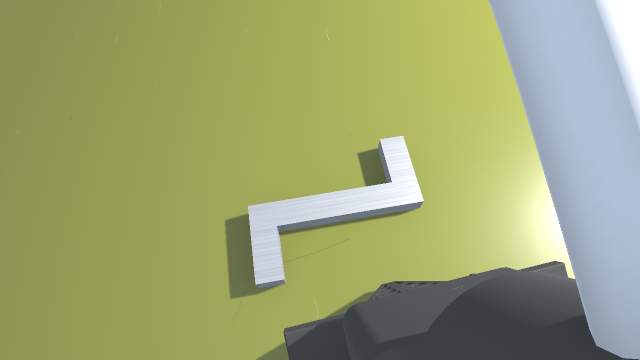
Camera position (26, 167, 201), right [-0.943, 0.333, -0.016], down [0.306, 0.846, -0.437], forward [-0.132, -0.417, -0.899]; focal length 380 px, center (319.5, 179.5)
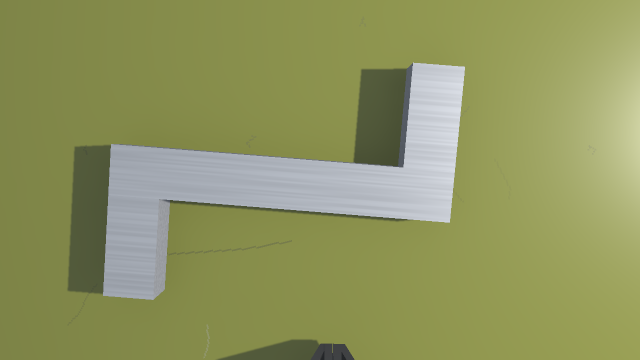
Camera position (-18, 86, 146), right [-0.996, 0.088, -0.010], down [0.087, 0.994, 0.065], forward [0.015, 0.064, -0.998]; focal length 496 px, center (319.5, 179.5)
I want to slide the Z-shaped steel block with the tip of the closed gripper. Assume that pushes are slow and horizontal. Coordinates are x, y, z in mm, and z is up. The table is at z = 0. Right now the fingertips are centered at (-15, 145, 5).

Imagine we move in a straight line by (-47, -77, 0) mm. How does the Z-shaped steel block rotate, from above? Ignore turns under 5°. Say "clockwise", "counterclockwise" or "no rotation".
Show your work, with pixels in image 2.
The push goes from (332, 349) to (475, 65).
In image 2, it goes mostly up.
The center of mass is at (282, 182).
The push's line passes right of the center of mass.
Pushing up, right of the center of mass, turns it counterclockwise.
Answer: counterclockwise
